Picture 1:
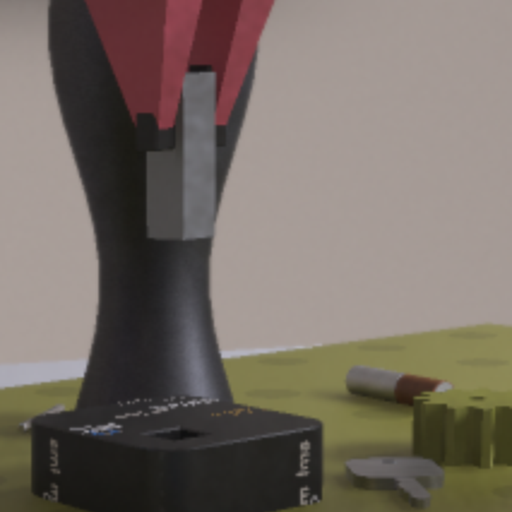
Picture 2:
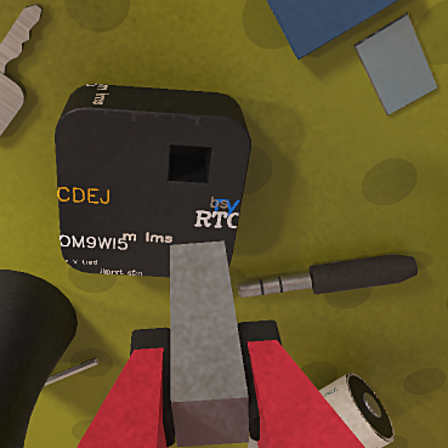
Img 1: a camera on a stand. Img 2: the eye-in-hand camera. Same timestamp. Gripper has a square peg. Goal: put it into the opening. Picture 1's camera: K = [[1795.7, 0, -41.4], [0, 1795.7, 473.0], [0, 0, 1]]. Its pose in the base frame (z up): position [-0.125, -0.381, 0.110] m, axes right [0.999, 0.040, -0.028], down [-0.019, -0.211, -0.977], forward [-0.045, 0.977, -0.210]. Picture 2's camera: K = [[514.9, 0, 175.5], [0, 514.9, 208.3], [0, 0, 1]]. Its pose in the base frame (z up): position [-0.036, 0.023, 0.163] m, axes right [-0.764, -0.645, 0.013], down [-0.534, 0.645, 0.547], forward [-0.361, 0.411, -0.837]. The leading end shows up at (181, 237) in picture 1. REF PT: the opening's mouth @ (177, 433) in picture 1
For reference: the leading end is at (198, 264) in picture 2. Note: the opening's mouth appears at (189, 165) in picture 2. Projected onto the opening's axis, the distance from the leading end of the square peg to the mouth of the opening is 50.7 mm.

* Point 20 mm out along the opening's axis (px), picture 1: (176, 357)
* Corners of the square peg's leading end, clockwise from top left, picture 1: (147, 238), (178, 234), (215, 236), (184, 239)
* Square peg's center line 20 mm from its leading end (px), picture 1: (180, 156)
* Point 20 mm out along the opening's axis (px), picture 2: (192, 199)
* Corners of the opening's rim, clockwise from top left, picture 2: (171, 146), (212, 148), (207, 184), (168, 181)
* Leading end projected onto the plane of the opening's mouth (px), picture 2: (190, 160)
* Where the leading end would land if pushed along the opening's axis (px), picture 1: (181, 434)
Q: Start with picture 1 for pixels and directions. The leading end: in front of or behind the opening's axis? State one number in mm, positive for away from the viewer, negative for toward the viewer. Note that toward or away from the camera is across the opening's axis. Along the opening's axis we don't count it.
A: -1.5
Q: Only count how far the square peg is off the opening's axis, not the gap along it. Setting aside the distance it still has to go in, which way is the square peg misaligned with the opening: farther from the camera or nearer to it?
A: Nearer
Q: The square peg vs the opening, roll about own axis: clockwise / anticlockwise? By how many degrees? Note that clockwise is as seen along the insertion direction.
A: 9° anticlockwise
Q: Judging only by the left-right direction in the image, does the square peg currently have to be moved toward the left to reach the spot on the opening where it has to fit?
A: Yes
